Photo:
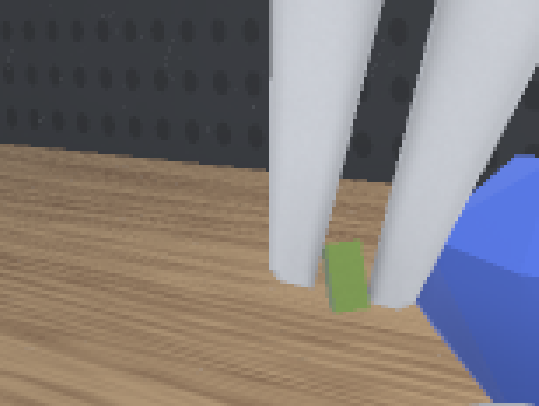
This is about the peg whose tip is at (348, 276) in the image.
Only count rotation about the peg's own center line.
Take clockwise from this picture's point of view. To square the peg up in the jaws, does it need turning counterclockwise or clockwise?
Clockwise

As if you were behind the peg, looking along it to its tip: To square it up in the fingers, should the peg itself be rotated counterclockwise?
Yes
